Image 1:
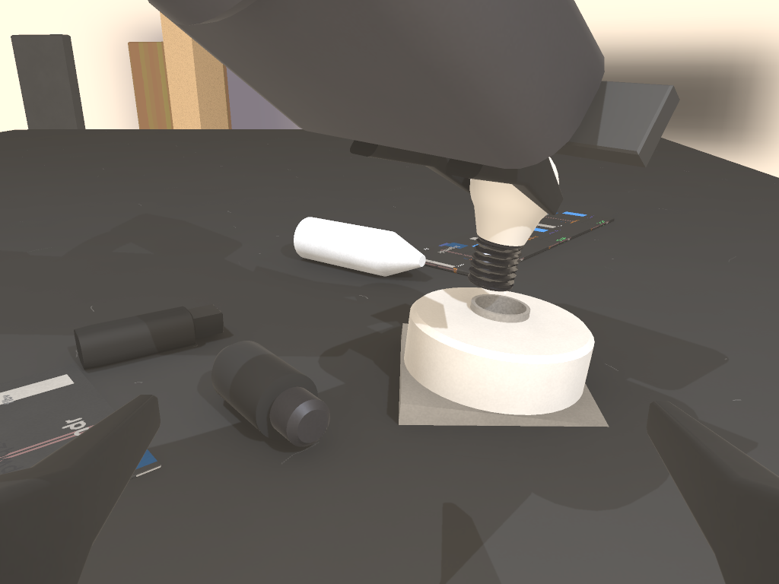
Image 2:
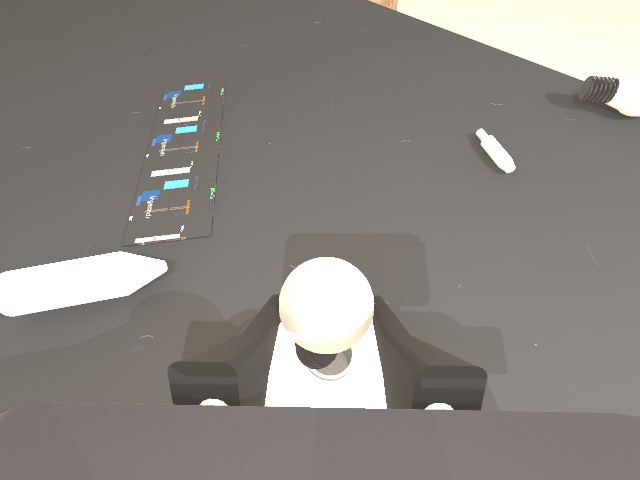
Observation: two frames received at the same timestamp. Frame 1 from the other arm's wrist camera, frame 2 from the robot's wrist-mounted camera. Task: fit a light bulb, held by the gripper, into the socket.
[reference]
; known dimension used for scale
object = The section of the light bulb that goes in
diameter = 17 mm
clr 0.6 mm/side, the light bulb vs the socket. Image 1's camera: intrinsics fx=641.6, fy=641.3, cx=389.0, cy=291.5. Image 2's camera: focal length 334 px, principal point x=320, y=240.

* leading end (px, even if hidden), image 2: x=316, y=348
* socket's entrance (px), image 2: x=329, y=352
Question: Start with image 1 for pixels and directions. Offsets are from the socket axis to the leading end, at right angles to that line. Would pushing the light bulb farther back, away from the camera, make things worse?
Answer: Yes
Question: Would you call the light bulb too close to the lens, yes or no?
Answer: No
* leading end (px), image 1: x=489, y=282
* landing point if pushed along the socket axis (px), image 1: x=486, y=299
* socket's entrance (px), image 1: x=500, y=304
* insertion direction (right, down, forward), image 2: [-0.03, 0.62, 0.78]
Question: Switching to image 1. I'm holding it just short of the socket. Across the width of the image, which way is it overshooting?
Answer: To the left.
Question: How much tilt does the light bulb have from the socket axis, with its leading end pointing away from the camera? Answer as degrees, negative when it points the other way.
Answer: 1
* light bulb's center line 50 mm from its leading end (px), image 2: x=332, y=279
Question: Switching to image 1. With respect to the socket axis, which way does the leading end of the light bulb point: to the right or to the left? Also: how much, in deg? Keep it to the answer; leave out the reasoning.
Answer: left, 4°
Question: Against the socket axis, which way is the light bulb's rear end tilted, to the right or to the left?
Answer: right
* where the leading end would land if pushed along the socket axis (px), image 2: x=315, y=354
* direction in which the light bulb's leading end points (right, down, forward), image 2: [-0.10, 0.63, 0.77]
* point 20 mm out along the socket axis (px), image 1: x=510, y=250
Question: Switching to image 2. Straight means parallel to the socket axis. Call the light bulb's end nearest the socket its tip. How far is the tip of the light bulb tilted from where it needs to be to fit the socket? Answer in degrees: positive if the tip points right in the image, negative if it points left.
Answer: -4°
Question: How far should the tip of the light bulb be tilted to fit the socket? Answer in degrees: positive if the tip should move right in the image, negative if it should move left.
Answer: +4°
